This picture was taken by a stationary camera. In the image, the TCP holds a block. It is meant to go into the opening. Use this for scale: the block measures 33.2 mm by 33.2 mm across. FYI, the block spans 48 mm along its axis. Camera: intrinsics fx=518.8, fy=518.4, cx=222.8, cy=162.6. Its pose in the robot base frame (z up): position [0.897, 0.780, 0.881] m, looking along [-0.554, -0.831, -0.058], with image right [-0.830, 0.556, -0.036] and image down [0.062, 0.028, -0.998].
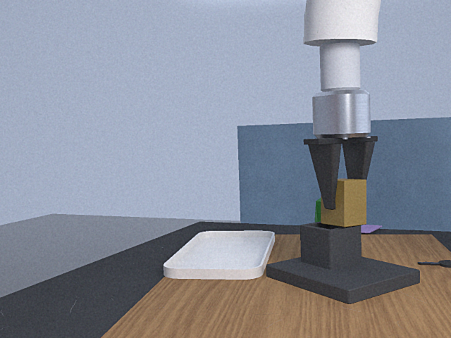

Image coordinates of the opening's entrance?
(330, 225)
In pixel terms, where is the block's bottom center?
(343, 224)
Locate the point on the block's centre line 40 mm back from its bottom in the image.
(343, 186)
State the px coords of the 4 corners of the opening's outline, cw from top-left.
(307, 225), (329, 221), (353, 225), (330, 229)
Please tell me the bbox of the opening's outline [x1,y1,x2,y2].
[307, 221, 353, 229]
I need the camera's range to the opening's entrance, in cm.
57.2 cm
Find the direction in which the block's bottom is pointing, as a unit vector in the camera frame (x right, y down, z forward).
[0.01, 1.00, 0.02]
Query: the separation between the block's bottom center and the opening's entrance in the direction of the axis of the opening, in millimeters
1.2 mm
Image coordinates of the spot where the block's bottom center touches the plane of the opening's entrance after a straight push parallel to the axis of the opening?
(343, 225)
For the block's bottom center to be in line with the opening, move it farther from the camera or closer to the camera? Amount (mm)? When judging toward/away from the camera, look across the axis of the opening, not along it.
Can't tell exactly from this view: somewhere between 17.0 mm closer and 8.0 mm farther. A closer look or another angle would help.
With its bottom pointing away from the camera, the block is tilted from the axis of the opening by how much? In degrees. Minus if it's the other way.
-3
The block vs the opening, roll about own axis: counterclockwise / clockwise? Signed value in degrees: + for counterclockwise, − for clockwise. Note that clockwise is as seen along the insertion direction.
0
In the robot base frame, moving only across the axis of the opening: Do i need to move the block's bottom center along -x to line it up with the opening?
no
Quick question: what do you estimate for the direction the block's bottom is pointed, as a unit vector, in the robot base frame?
[0.05, 0.02, -1.00]
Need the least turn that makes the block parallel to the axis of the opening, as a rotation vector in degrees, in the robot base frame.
[-1, 3, 0]
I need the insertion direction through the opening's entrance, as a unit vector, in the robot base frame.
[0.00, 0.00, -1.00]
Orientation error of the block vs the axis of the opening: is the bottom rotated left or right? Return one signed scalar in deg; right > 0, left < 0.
-1
